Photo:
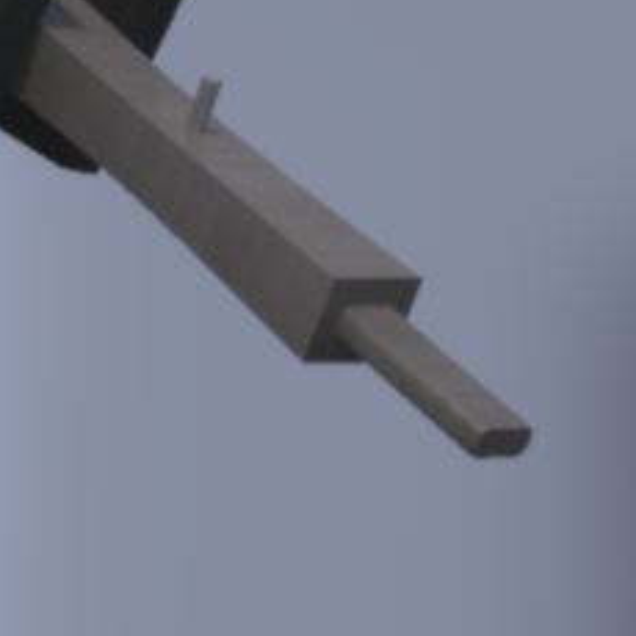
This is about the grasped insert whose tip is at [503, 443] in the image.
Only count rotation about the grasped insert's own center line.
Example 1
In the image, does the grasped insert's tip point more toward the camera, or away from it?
Toward
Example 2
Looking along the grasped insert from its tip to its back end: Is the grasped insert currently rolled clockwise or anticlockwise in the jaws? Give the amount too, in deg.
Anticlockwise, 9°
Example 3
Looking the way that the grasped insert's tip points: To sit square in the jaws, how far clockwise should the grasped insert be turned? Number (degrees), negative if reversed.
-9
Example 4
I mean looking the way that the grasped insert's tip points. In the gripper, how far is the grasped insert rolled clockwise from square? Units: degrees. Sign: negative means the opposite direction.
9
